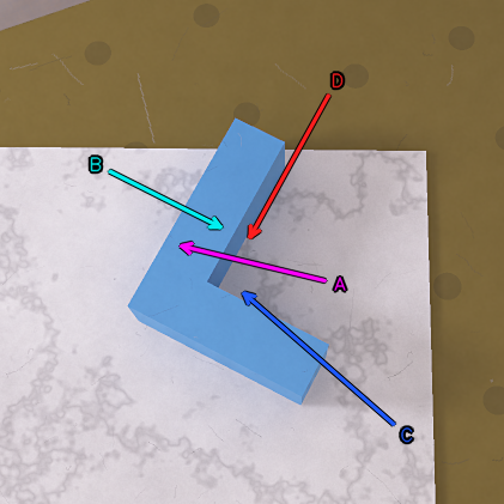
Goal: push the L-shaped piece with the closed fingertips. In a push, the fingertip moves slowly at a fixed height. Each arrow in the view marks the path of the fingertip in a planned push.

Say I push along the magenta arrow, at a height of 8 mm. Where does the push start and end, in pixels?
From (324, 280) to (181, 246)

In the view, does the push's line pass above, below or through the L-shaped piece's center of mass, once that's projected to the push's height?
Above it

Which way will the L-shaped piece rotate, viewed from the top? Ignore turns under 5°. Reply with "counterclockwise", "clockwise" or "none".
counterclockwise
